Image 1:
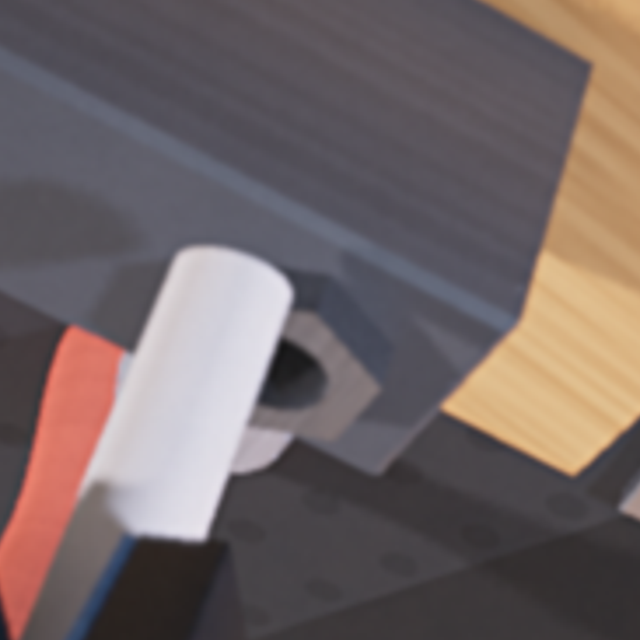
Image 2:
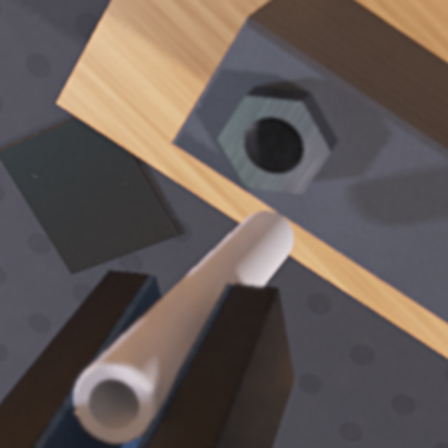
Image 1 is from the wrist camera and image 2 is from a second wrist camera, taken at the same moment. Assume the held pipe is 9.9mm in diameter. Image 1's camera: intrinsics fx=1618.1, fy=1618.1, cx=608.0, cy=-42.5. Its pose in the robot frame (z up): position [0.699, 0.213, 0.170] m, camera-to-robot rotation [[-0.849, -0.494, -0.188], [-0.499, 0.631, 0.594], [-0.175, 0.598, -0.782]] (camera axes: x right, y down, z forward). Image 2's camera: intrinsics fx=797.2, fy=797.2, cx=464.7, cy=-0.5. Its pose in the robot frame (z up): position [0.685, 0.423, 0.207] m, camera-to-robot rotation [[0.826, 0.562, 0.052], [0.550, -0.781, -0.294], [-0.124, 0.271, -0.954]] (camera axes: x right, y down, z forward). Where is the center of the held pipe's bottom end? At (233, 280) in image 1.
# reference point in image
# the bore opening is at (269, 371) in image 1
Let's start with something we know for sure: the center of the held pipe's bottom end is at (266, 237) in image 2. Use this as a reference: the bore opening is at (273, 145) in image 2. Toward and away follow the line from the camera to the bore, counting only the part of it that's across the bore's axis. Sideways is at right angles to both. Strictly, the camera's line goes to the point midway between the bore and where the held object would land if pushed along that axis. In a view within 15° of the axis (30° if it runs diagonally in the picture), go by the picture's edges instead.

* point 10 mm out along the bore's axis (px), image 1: (231, 462)
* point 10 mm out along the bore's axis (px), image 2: (252, 172)
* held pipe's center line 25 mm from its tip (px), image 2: (210, 298)
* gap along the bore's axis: 4 mm
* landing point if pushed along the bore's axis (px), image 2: (273, 226)
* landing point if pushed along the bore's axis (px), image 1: (248, 248)
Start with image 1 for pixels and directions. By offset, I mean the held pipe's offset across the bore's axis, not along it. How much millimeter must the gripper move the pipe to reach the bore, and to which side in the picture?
6 mm to the right
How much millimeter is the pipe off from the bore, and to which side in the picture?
6 mm to the left
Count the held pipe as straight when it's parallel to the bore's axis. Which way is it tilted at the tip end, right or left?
left
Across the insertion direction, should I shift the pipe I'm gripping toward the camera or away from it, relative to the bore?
I should shift it away from the camera.
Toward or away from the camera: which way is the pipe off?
Toward the camera
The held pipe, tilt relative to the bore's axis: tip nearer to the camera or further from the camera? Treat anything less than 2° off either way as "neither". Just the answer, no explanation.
nearer
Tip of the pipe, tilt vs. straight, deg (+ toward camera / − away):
11°
